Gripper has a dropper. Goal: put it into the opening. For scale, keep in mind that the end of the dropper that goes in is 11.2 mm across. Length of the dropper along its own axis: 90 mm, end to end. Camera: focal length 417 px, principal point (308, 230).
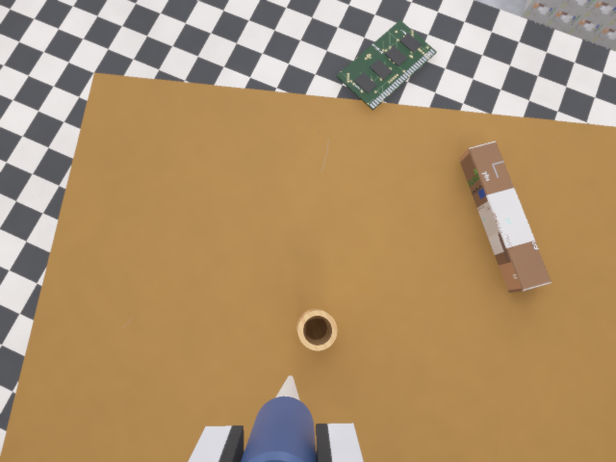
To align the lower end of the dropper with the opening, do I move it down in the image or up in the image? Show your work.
Tip at (290, 378), opening at (317, 330)
Gap along the axis ≈ 20.0 mm
Pushed straight in, it lands at (292, 372)
Its miss has a component of 41.7 px down in the image
Scale that way ≈ 2.41 px/mm
Offset = 41.7 / 2.41 = 17.3 mm
Final answer: Up

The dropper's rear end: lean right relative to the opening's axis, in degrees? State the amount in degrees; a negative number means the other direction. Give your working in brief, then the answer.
Tip at (290, 378)
50 mm back along its center line: (284, 422)
If it were straight, that would be at (282, 405)
The difference has a component of 2.9 px right
At about 3.82 px/mm, that's 2.9 / 3.82 = 0.8 mm
Its rear end leans asin(0.8 / 50) = 1° that way, so its tip points left
Final answer: +1

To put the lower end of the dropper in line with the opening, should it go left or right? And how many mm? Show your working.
Tip at (290, 378), opening at (317, 330)
Gap along the axis ≈ 20.0 mm
Pushed straight in, it lands at (292, 372)
Its miss has a component of 25.1 px left
Scale that way ≈ 2.32 px/mm
Offset = 25.1 / 2.32 = 10.8 mm
Final answer: 10.8 mm right

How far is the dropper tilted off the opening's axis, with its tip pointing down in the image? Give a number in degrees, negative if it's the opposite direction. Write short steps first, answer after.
Tip at (290, 378)
50 mm back along its center line: (284, 422)
If it were straight, that would be at (282, 405)
The difference has a component of 17.2 px down in the image
At about 4.08 px/mm, that's 17.2 / 4.08 = 4.2 mm
Its rear end leans asin(4.2 / 50) = 5° that way, so its tip points up in the image
Final answer: -5

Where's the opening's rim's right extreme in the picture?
(332, 330)

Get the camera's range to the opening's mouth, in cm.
18.7 cm
